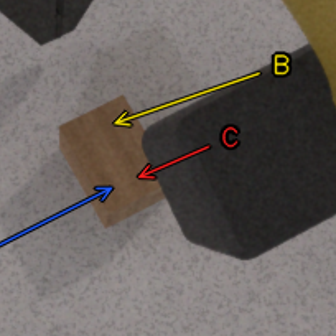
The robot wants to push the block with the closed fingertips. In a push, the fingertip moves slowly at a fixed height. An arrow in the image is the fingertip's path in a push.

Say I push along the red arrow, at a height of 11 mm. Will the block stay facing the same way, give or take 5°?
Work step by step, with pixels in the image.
The push goes from (208, 146) to (139, 176).
In the image, it goes mostly left.
The center of mass is at (113, 163).
The push's line passes below the center of mass.
Pushing left, below the center of mass, turns it clockwise.
Answer: No
